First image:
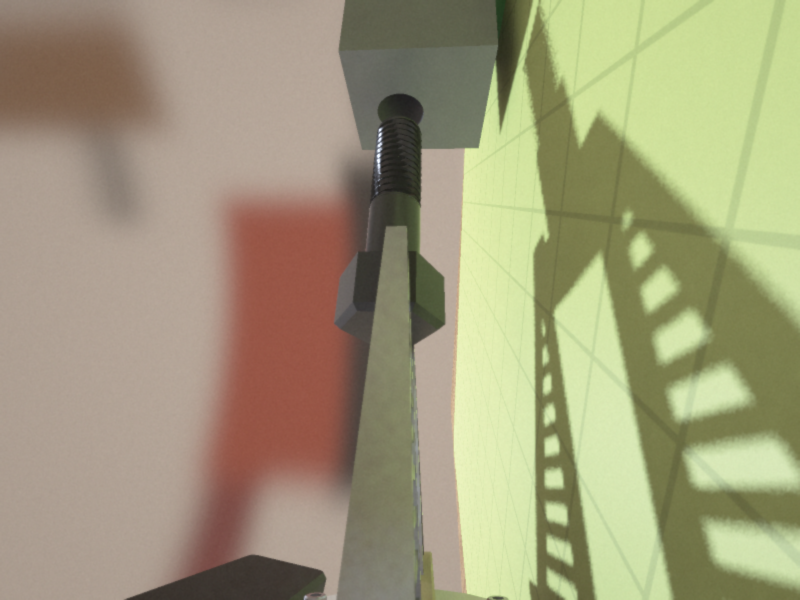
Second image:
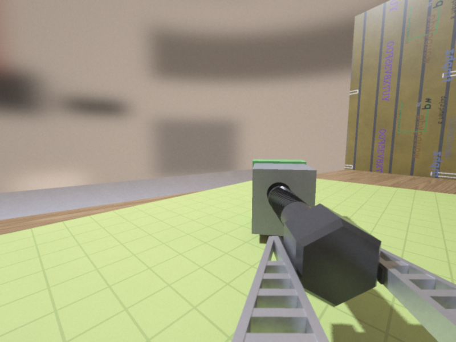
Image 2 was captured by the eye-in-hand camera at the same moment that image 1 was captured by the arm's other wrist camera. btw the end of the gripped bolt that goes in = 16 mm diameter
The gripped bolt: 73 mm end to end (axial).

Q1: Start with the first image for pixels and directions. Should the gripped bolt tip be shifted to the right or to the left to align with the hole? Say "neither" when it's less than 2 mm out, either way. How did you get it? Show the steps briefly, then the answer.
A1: Tip at [399, 134], hole at [400, 113]
Gap along the axis ≈ 9.5 mm
Pushed straight in, it lands at [400, 113]
Its miss has a component of 0.3 px to the left
Scale that way ≈ 2.81 px/mm
Offset = 0.3 / 2.81 = 0.1 mm
=> neither
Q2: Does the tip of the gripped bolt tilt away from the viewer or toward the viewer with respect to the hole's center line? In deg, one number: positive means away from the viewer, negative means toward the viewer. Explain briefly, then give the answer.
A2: If it were straight, the gripped bolt would be seen about 47° from end-on
It's seen about 38° from end-on
Its tail end leans 47 - 38 = 9° toward the viewer, so its tip points away from the viewer
=> 9
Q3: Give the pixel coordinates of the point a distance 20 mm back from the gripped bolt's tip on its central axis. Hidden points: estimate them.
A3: [396, 176]
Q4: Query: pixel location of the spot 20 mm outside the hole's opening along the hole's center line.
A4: [398, 159]
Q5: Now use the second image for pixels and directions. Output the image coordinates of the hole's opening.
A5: [279, 194]
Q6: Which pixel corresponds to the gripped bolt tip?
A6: [280, 197]
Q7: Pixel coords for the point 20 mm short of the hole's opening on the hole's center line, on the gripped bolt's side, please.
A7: [281, 202]
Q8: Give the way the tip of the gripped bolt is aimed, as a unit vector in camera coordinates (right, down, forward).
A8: [0.01, -0.14, 0.99]
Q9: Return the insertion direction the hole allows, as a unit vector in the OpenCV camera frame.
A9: [0.16, -0.12, 0.98]
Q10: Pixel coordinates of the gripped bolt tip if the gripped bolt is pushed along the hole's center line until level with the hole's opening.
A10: [278, 194]
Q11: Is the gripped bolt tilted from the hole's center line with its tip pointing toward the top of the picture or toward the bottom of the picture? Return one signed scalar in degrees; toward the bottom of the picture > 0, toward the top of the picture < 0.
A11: -1
